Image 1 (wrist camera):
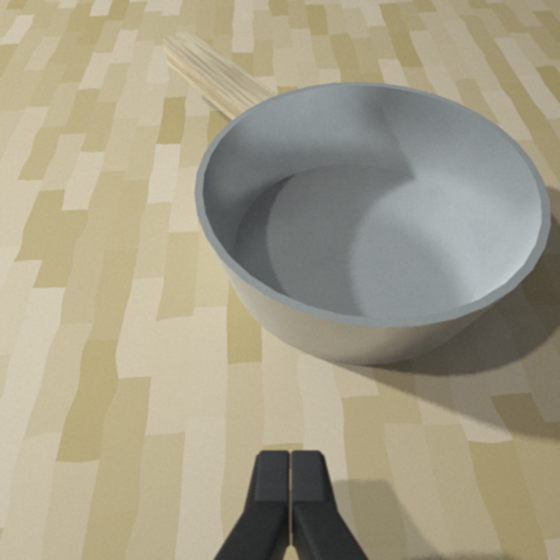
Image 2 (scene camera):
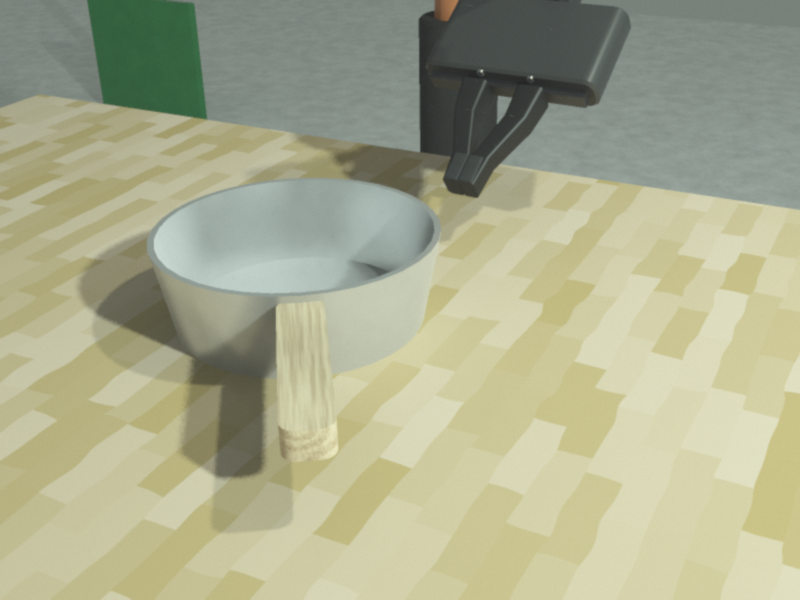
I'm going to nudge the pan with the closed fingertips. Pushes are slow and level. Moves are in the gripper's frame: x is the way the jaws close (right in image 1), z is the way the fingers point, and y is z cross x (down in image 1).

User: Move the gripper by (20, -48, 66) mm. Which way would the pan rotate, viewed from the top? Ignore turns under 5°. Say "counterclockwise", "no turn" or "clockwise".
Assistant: no turn

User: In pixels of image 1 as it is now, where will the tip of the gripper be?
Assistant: (336, 262)

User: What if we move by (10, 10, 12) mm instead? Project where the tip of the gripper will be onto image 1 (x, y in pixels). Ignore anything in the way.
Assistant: (319, 471)

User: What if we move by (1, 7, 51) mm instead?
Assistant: (291, 397)

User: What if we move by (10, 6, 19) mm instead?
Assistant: (317, 446)
